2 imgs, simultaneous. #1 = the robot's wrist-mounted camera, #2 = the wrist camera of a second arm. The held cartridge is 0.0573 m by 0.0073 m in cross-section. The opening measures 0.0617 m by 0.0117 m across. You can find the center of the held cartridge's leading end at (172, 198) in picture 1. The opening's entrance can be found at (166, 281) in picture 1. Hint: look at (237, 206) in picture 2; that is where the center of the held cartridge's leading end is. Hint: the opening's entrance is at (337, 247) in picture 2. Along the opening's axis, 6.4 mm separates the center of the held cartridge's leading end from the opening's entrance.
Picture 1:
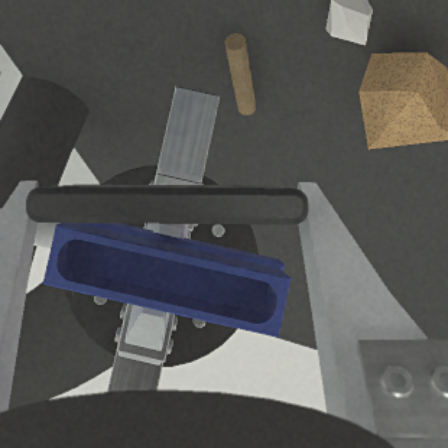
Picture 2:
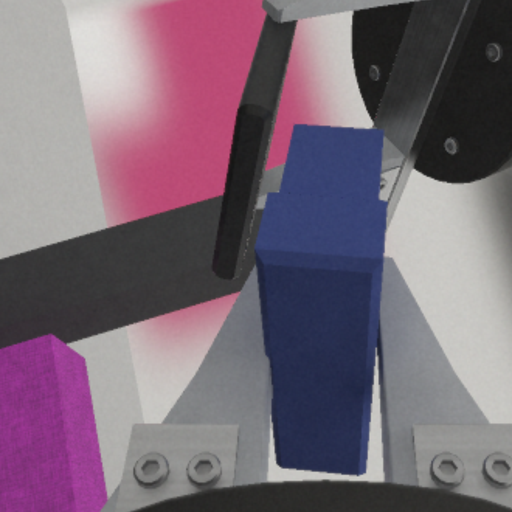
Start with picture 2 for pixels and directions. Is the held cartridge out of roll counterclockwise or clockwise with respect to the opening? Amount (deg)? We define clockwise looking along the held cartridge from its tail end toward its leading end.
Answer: counterclockwise, 12°
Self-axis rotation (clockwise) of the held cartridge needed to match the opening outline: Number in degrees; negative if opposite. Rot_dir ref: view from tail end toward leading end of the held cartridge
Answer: 12
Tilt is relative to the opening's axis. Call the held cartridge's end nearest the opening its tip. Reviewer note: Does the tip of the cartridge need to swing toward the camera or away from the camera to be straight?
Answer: The tip needs to swing 2° toward the camera.
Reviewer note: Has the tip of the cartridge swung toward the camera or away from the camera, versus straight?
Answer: The tip has swung 2° away from the camera.
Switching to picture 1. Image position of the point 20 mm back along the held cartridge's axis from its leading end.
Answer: (169, 201)
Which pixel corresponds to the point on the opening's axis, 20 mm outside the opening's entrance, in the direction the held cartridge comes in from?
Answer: (166, 294)
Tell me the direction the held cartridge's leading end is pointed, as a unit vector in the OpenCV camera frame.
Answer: [0.05, 0.07, 1.00]
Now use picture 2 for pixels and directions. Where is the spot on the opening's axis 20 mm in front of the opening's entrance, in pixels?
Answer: (345, 184)
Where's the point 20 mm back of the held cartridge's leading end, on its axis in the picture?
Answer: (253, 146)
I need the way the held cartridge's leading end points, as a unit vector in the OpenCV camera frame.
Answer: [-0.11, 0.72, -0.69]
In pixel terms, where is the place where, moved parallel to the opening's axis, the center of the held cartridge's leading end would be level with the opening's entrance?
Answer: (231, 227)
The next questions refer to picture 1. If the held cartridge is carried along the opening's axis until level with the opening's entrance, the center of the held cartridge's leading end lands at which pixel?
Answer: (171, 197)
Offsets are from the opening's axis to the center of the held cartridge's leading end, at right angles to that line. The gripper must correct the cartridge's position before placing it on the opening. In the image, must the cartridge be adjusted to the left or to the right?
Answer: To the left
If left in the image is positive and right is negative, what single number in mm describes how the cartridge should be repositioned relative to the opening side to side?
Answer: +1 mm
